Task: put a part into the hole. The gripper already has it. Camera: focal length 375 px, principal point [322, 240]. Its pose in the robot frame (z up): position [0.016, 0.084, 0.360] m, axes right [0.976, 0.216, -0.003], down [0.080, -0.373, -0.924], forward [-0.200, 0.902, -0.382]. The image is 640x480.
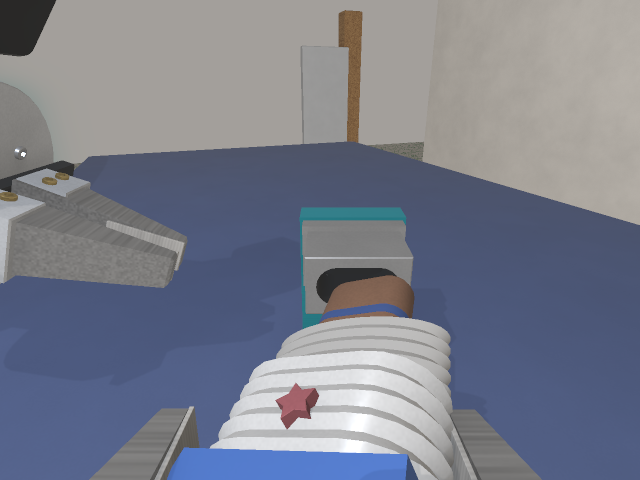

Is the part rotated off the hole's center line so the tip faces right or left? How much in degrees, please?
17° right
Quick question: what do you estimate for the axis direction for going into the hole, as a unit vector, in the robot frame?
[-0.21, 0.98, 0.00]
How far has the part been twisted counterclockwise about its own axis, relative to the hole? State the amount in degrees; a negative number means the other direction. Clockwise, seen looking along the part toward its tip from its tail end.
21
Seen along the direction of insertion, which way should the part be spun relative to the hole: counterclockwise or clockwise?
It should be spun clockwise.
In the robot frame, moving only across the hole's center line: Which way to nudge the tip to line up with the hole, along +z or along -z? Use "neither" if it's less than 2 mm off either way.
neither
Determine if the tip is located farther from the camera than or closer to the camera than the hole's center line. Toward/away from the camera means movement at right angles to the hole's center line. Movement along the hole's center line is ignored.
farther
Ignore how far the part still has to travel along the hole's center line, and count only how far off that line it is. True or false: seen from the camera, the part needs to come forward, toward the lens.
True
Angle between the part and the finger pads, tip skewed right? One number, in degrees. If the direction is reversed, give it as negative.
16
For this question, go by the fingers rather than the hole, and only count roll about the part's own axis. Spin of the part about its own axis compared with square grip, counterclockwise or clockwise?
counterclockwise
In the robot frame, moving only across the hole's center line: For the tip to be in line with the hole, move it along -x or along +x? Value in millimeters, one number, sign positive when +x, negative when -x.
-3.9
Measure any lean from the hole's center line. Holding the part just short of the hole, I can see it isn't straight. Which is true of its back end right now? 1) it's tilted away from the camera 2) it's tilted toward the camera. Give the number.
1
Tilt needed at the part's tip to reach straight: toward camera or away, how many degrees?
Away, 3°
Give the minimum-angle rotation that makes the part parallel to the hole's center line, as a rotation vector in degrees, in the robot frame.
[-7, -1, 16]
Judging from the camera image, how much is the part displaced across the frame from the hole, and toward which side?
3.8 mm toward the right
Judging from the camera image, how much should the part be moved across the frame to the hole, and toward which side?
3.8 mm toward the left
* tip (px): [371, 295]
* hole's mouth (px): [357, 287]
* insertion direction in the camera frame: [0.01, -0.38, 0.92]
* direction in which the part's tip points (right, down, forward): [0.28, -0.47, 0.84]
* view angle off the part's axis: 38°
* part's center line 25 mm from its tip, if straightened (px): [383, 347]
